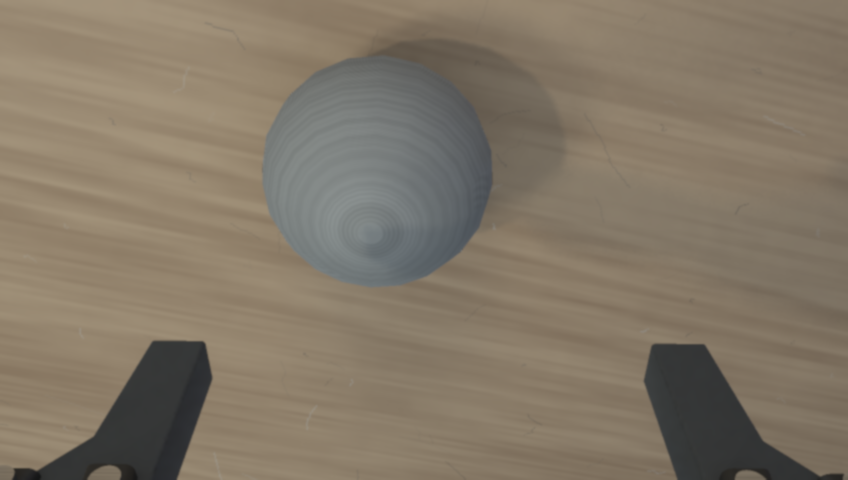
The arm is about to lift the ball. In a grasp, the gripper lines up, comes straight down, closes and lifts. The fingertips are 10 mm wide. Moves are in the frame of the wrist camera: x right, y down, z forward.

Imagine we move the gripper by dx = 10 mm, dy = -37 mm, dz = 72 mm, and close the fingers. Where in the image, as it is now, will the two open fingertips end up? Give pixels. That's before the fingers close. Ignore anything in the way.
[318, 188] and [605, 189]

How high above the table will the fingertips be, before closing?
40 mm

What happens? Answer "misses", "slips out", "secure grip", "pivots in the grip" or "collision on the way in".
collision on the way in

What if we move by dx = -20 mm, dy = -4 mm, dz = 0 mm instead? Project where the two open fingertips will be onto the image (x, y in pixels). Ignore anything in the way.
[98, 341] and [536, 343]

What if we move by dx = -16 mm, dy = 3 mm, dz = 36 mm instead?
[183, 347] and [529, 349]

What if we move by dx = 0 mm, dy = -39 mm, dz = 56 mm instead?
[271, 175] and [582, 177]

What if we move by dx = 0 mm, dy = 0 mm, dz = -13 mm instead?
[186, 372] and [670, 375]

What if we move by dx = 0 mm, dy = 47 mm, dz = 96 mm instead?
[298, 462] and [554, 463]

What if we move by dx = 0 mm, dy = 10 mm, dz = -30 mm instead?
[149, 467] and [709, 471]

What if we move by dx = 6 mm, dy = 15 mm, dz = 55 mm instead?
[295, 385] and [607, 387]
